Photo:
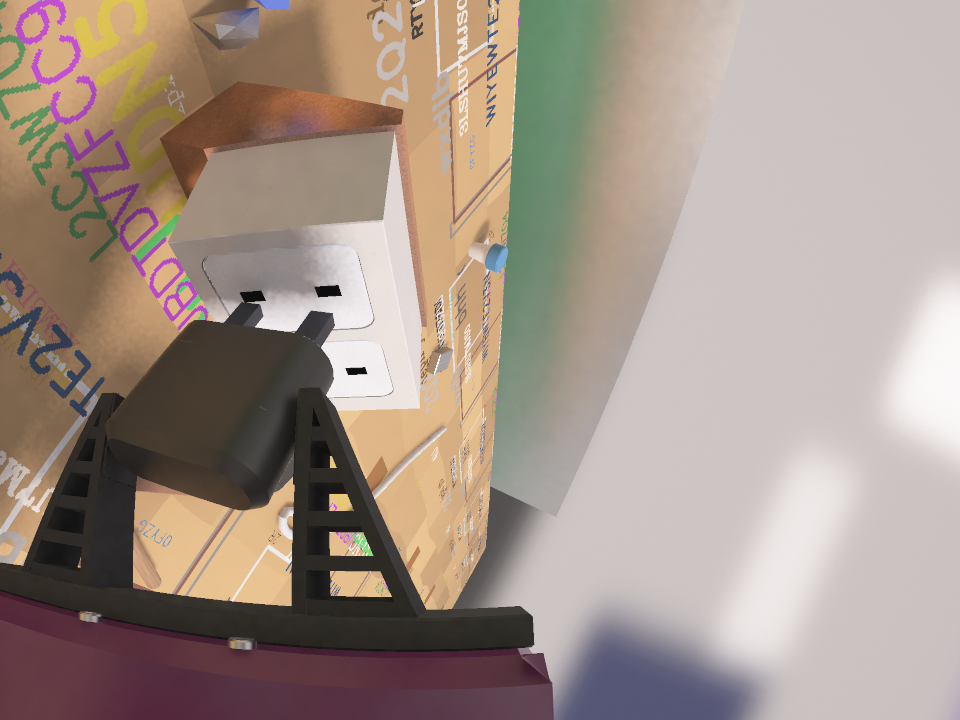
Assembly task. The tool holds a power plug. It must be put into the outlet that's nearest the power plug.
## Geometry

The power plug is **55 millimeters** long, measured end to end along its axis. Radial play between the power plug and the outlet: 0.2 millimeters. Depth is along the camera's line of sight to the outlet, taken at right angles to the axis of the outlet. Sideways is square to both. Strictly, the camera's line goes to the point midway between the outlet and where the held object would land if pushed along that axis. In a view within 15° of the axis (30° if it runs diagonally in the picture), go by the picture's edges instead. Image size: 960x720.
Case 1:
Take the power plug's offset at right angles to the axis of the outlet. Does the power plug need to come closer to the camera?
Yes.
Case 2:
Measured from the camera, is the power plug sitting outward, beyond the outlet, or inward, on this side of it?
Outward
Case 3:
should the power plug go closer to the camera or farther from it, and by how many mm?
closer to the camera, 1.0 mm
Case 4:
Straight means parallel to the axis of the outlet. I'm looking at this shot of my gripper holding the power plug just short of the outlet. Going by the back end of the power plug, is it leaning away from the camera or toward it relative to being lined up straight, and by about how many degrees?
Toward the camera, 9°
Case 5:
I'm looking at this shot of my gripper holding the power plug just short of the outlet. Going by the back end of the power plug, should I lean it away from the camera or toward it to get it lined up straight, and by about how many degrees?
Away from the camera, 9°
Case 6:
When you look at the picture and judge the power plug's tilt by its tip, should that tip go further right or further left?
The tip should go further left.
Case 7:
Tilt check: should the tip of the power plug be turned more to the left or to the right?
left
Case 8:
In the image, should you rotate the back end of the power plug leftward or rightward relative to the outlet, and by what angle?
Rightward, 19°
